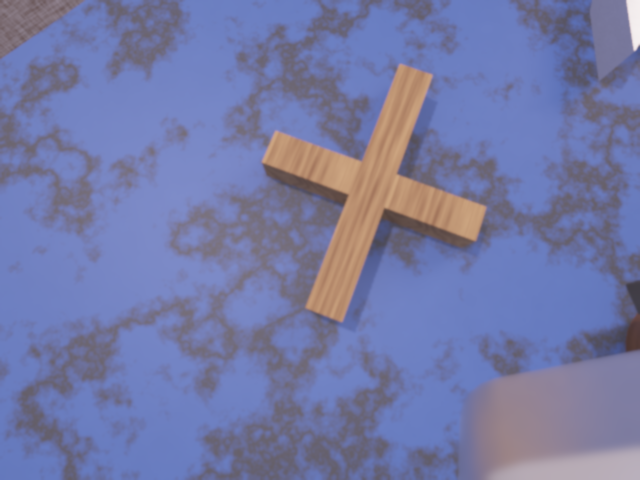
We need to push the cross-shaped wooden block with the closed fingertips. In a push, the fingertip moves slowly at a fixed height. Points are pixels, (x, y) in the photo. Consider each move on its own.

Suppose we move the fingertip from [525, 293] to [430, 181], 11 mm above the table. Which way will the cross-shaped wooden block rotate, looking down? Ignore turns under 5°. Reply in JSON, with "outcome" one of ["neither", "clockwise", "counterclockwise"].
{"outcome": "counterclockwise"}

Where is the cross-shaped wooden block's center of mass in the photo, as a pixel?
[370, 190]

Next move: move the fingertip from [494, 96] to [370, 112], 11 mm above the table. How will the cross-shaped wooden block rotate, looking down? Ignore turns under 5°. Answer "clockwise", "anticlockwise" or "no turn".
anticlockwise

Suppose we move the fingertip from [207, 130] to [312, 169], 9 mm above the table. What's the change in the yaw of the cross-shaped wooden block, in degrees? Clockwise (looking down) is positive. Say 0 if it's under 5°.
0

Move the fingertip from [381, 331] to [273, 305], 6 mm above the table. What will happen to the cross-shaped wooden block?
It slides, and turns clockwise by about 30° (seen from above).

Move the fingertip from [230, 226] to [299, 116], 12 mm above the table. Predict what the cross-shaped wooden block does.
It slides, and turns clockwise by about 35° (seen from above).

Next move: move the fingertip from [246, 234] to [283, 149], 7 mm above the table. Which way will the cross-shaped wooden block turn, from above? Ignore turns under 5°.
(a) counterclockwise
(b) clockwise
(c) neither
b

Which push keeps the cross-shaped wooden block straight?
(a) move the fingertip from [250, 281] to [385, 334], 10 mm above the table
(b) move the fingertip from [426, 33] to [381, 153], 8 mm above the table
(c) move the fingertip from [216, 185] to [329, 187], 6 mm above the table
(b)
